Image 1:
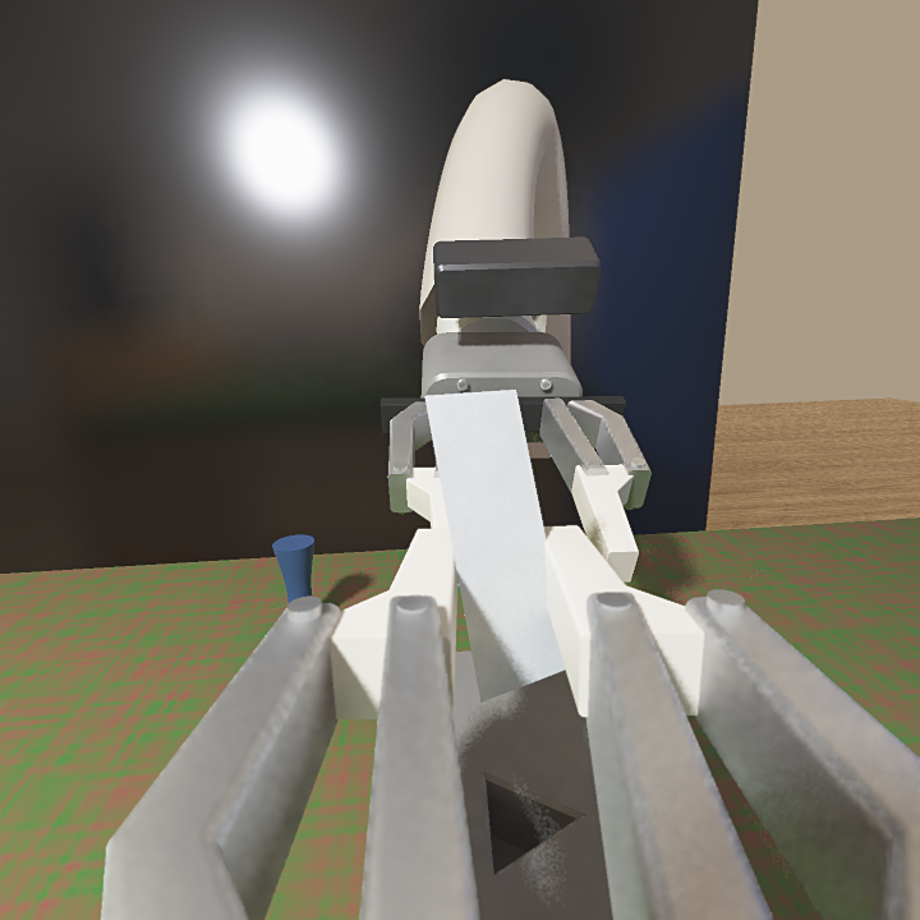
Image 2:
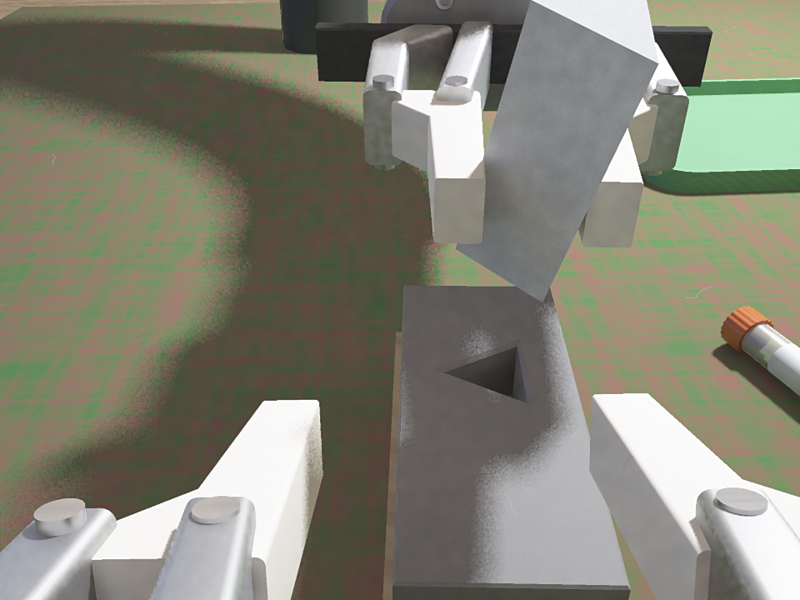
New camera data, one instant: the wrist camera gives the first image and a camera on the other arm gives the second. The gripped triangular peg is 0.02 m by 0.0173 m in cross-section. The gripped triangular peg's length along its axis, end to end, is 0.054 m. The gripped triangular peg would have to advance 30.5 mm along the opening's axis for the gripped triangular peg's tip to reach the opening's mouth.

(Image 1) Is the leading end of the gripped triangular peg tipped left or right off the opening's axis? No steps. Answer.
right

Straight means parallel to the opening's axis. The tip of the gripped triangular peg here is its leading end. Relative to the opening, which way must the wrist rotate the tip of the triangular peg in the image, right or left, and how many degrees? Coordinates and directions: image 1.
Left, 11 degrees

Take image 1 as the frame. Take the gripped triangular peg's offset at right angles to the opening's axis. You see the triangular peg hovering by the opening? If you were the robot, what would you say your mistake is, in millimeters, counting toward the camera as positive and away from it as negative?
-2.6 mm

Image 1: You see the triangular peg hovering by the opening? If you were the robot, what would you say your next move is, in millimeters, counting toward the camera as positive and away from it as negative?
+2.6 mm

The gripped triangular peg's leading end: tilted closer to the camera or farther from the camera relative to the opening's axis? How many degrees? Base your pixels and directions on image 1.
19° closer

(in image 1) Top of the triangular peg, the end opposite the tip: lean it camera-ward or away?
Camera-ward

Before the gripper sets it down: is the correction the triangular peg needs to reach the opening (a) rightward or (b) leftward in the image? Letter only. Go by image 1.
a

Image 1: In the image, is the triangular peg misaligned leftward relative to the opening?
Yes
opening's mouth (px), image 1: [518, 817]
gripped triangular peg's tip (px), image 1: [511, 677]
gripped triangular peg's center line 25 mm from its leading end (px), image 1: [486, 547]
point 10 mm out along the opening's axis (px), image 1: [519, 777]
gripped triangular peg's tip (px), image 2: [512, 258]
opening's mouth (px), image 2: [495, 370]
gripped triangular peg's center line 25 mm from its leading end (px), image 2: [549, 166]
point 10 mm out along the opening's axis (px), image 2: [498, 333]
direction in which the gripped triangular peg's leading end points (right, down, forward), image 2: [-0.14, 0.59, 0.80]
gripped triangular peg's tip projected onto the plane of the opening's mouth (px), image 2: [502, 377]
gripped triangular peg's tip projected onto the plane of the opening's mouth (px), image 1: [511, 805]

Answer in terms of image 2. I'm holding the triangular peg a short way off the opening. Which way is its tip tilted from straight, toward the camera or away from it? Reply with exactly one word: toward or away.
away

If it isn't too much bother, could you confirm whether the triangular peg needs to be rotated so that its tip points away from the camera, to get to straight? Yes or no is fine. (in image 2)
No
